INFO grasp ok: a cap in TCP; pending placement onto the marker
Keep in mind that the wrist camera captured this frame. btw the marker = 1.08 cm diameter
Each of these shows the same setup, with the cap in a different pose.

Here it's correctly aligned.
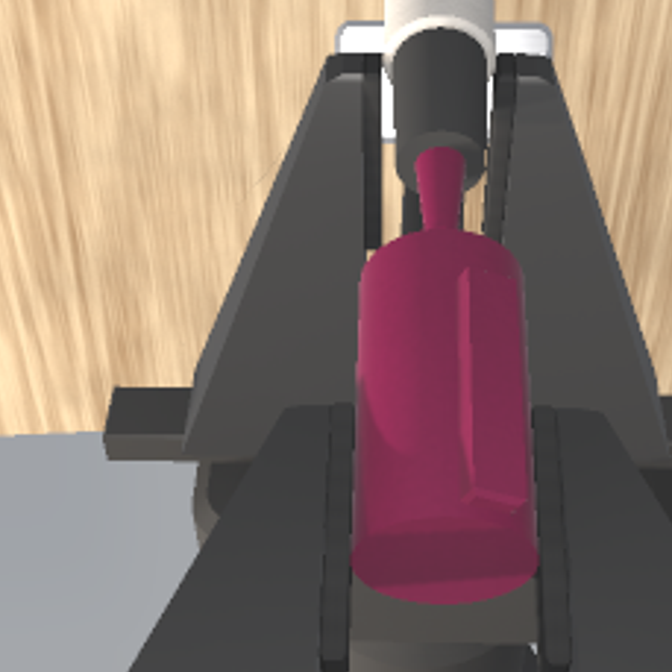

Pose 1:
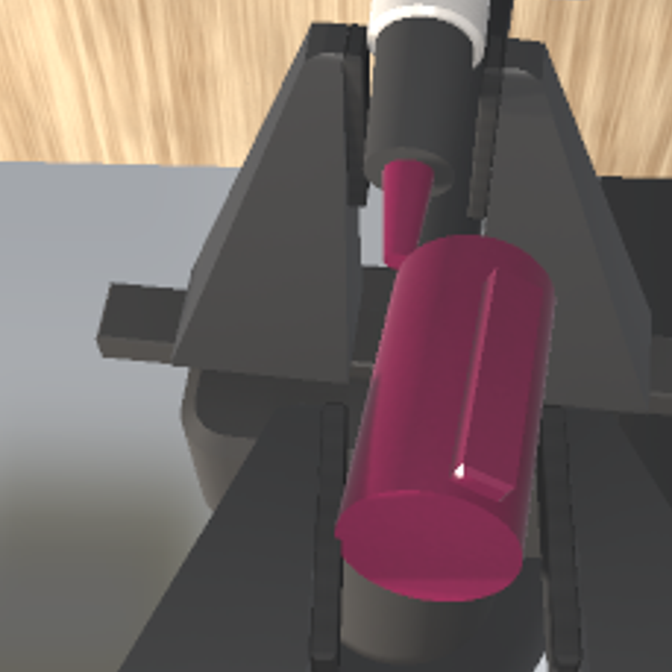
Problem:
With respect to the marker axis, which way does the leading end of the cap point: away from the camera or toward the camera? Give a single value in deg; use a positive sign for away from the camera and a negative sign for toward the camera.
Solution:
19

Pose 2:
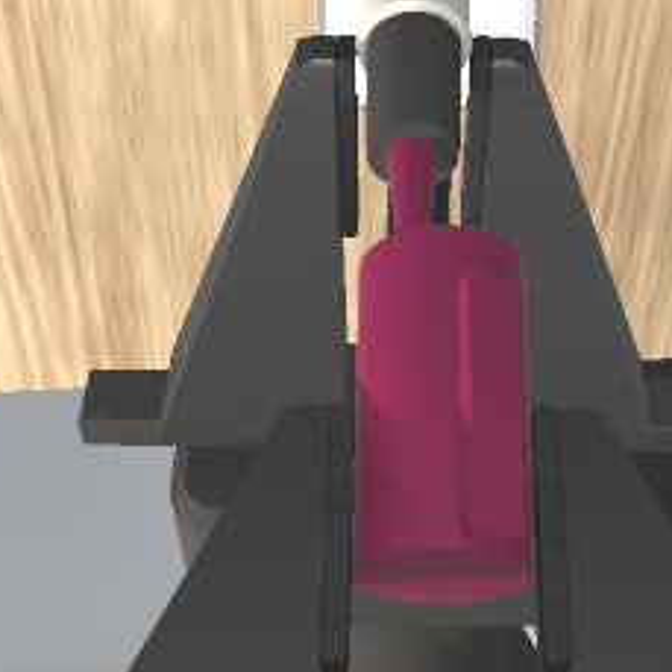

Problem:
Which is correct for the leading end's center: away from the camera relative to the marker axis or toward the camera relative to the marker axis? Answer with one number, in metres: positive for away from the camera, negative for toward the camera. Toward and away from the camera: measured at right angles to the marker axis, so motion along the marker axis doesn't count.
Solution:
0.0000

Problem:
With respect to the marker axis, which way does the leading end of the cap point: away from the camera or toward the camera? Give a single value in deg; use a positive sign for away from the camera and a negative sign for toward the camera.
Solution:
-7

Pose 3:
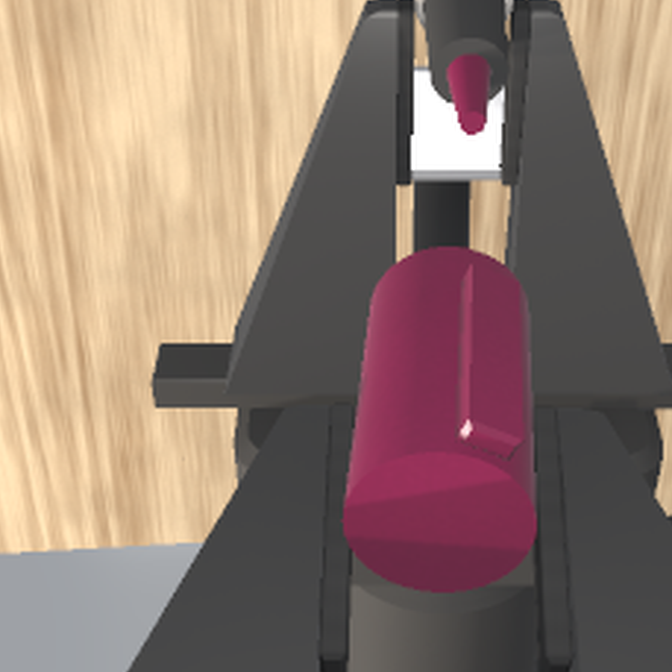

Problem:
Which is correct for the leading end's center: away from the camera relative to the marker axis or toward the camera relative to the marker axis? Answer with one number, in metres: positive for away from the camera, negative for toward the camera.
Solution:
0.0009

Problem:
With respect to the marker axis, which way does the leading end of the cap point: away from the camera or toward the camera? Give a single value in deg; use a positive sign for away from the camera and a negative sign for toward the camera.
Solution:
10

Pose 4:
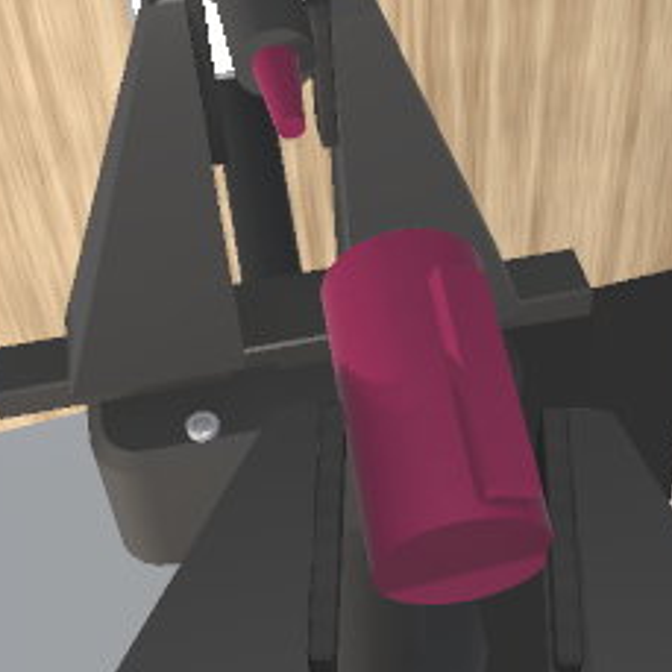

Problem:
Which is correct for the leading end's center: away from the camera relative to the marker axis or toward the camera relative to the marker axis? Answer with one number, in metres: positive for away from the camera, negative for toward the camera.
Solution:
-0.0015

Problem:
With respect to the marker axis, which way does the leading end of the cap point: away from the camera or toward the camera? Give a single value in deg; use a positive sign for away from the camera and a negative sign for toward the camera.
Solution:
1

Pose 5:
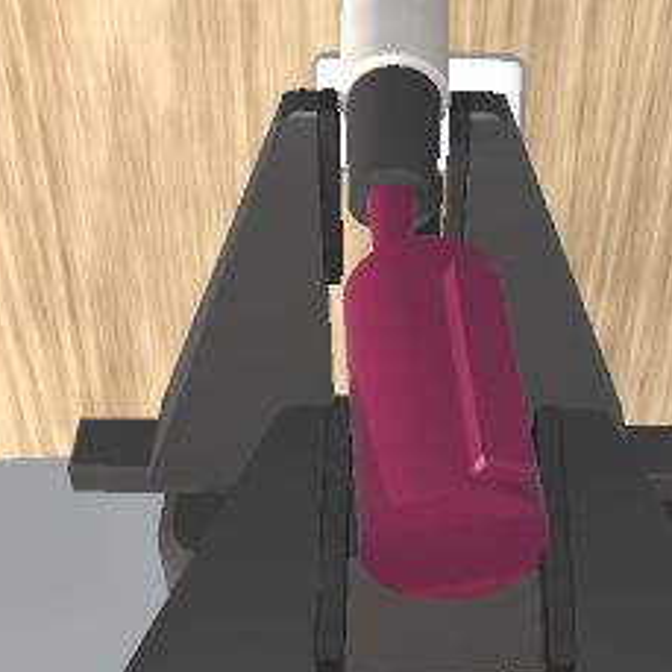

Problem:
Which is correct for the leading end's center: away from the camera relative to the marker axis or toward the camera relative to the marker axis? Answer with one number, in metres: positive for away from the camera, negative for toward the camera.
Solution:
-0.0002

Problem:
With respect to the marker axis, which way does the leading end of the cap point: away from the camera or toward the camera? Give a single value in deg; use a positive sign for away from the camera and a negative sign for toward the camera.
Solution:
7
